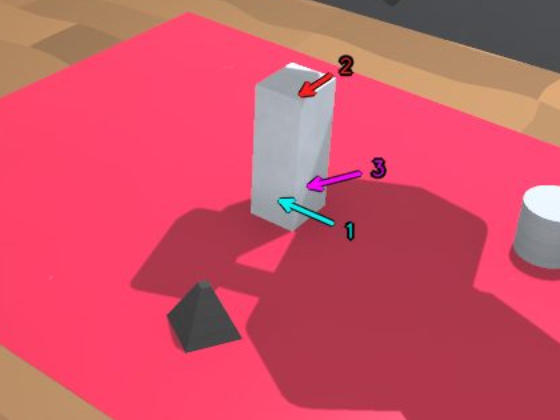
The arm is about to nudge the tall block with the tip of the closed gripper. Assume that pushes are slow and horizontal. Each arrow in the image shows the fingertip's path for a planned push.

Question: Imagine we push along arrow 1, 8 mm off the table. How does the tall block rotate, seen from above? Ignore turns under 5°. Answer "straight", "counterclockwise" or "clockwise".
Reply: clockwise
